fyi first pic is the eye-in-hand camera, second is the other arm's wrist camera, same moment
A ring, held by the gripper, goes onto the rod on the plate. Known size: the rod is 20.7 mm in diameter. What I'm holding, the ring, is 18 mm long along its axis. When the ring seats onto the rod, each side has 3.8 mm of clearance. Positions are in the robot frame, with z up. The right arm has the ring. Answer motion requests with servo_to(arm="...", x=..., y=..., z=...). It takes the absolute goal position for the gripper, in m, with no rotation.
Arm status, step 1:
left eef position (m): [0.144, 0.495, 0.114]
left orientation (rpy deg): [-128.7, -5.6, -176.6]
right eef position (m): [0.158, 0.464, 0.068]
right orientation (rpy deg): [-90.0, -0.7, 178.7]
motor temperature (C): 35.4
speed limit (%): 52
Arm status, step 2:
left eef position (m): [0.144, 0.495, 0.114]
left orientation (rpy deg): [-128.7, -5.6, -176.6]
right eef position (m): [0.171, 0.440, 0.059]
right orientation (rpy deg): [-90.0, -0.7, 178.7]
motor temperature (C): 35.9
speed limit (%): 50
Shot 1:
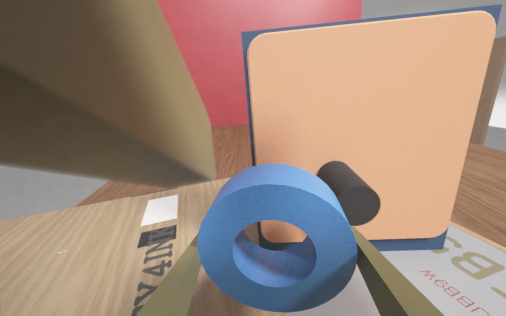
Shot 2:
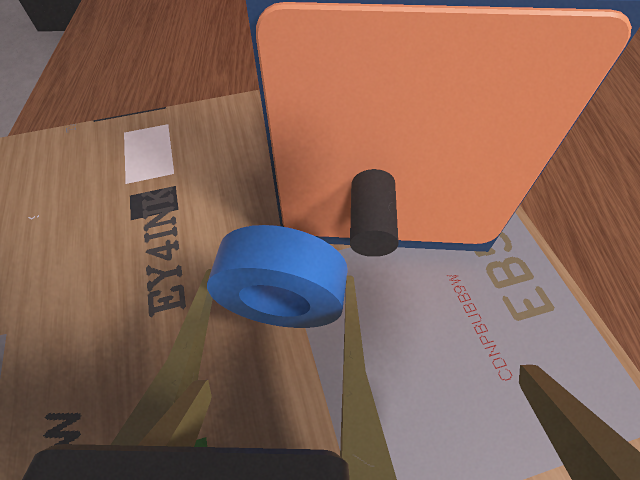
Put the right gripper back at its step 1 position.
servo_to(arm="right", x=0.158, y=0.464, z=0.068)
